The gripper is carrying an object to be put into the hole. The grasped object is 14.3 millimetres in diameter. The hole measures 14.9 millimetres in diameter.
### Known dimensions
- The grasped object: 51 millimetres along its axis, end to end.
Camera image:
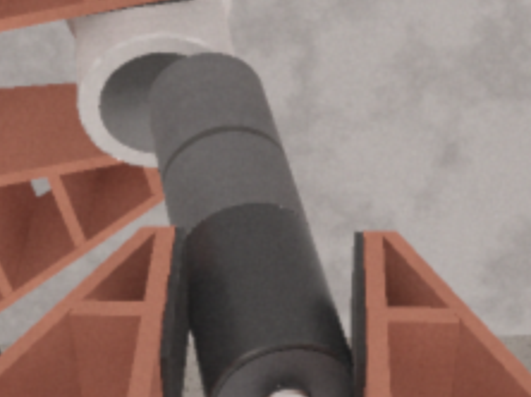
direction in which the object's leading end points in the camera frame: [-0.19, -0.59, 0.79]
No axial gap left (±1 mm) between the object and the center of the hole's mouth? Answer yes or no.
yes
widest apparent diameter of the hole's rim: 124 px
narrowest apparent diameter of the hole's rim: 101 px
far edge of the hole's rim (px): (169, 152)
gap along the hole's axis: 0.5 mm
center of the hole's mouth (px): (161, 104)
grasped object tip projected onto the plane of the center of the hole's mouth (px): (205, 99)
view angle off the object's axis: 34°
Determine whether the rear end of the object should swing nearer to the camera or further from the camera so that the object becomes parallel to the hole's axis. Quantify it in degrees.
further, 1°
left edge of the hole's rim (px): (99, 113)
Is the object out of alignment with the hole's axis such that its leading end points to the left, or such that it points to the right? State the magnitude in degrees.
left, 3°
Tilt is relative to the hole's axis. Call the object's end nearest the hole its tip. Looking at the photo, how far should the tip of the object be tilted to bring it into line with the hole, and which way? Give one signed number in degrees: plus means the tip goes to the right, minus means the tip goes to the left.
3°
